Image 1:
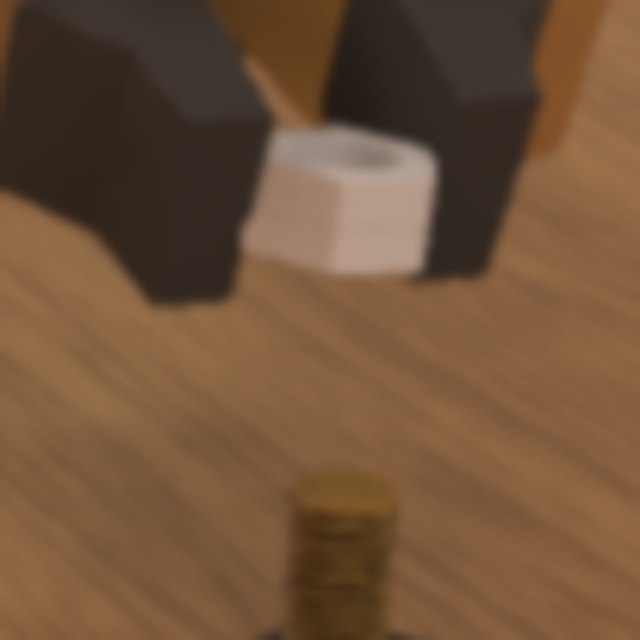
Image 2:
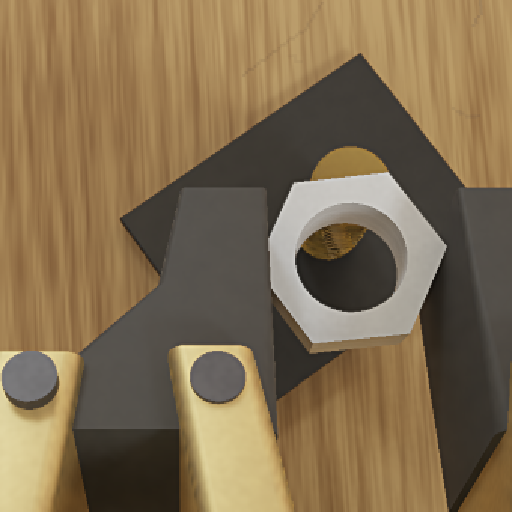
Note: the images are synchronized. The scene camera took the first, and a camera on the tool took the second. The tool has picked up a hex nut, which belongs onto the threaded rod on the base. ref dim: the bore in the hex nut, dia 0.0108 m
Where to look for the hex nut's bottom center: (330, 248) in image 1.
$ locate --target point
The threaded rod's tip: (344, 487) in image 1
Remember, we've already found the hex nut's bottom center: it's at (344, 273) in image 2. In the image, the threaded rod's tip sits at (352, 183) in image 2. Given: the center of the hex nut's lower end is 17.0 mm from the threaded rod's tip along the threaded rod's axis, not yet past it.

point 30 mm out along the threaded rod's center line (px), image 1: (368, 150)
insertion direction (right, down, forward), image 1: [-0.02, 0.86, 0.51]
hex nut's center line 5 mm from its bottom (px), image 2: (348, 264)
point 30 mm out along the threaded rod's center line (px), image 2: (401, 100)
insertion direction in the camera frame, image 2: [0.00, 0.17, 0.99]
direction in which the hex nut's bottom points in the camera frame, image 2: [0.08, 0.18, 0.98]
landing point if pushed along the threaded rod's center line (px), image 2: (323, 299)
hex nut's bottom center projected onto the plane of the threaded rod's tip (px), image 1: (318, 428)
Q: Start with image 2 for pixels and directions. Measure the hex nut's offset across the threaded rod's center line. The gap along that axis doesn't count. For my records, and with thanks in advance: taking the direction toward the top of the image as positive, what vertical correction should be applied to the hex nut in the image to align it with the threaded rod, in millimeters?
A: +14 mm
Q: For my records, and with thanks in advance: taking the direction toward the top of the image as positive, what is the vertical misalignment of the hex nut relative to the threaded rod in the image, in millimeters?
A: -14 mm
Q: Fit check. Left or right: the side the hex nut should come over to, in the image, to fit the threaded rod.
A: Right
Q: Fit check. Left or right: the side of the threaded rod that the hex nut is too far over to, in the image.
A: Left
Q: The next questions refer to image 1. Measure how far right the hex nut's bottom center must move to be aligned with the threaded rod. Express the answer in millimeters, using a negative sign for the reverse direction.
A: +3
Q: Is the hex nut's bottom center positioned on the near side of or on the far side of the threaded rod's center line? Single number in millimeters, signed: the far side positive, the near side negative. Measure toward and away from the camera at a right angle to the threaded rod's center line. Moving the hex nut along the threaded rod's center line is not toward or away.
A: +15
